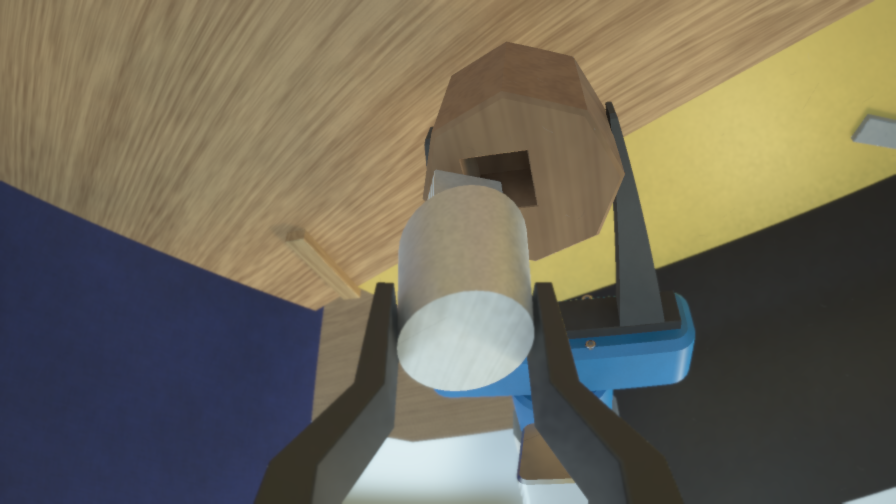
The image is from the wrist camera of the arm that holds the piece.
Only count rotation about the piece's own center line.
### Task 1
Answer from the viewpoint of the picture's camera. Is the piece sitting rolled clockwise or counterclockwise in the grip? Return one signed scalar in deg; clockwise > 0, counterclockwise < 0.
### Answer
13

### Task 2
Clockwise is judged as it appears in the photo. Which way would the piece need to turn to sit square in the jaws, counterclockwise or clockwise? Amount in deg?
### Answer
counterclockwise, 13 degrees

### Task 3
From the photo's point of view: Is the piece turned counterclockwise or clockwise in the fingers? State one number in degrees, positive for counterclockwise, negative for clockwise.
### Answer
-13
